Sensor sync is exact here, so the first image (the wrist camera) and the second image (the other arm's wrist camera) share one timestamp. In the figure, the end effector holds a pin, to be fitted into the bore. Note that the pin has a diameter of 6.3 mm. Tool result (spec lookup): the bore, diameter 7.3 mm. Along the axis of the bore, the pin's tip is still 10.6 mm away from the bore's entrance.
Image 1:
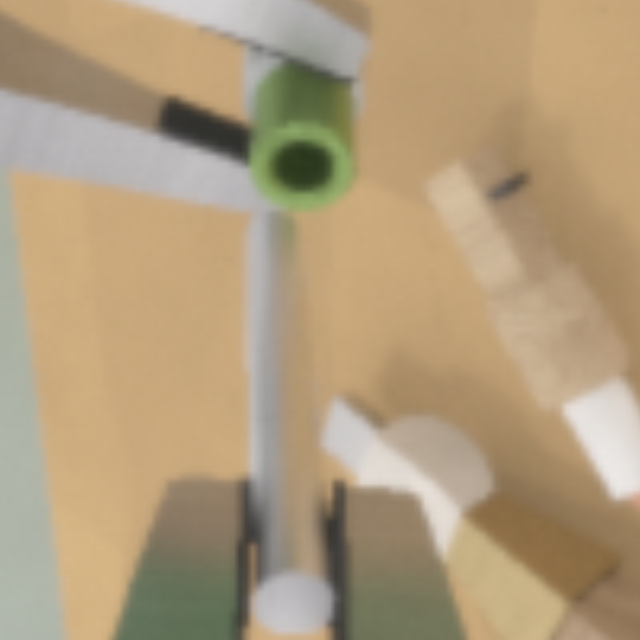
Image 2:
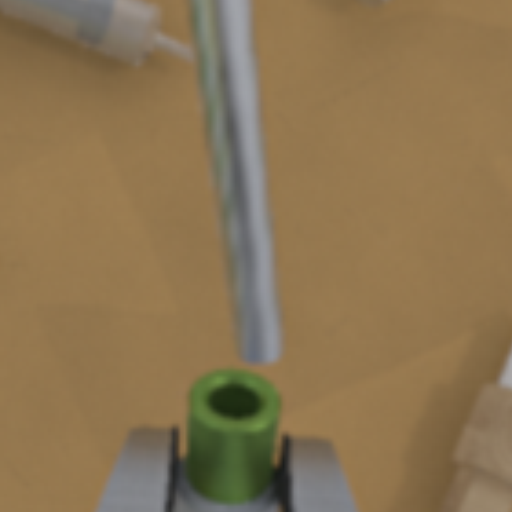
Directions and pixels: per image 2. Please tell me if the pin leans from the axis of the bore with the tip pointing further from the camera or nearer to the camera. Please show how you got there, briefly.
If it were straight, the pin would be seen about 51° from end-on
It's seen about 50° from end-on
Its back end leans 51 - 50 = 1° nearer to the camera, so its tip points further from the camera
Final answer: further
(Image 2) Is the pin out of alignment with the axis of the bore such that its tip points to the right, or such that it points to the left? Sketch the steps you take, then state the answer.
Tip at (259, 347)
30 mm back along its center line: (233, 121)
If it were straight, that would be at (284, 117)
The difference has a component of 51.1 px to the left
At about 9.86 px/mm, that's 51.1 / 9.86 = 5.2 mm
Its back end leans asin(5.2 / 30) = 10° that way, so its tip points to the right
Final answer: right
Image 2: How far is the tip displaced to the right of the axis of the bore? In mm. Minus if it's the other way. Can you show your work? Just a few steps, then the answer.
Tip at (259, 347), bore at (235, 396)
Gap along the axis ≈ 10.6 mm
Pushed straight in, it lands at (253, 411)
Its miss has a component of 19.3 px to the right
Scale that way ≈ 7.63 px/mm
Offset = 19.3 / 7.63 = 2.5 mm
Final answer: 2.5
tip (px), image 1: (273, 236)
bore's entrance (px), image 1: (303, 170)
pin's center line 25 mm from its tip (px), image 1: (280, 362)
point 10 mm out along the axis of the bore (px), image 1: (302, 224)
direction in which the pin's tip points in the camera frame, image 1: [0.02, -0.50, 0.87]
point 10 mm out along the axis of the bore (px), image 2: (240, 337)
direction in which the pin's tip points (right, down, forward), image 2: [0.15, 0.80, 0.58]
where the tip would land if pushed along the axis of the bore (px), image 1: (275, 179)
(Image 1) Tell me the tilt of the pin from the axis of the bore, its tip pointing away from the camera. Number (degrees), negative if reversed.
10
